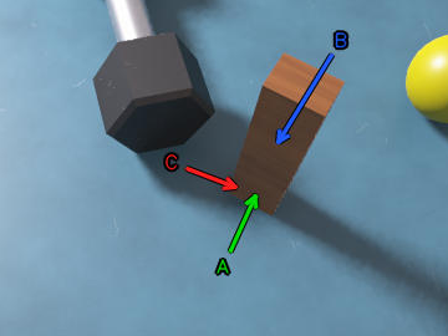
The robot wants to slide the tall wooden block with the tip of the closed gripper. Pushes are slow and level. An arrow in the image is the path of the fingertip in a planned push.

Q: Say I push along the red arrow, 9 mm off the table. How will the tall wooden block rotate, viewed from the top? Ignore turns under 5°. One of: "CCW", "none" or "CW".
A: CCW
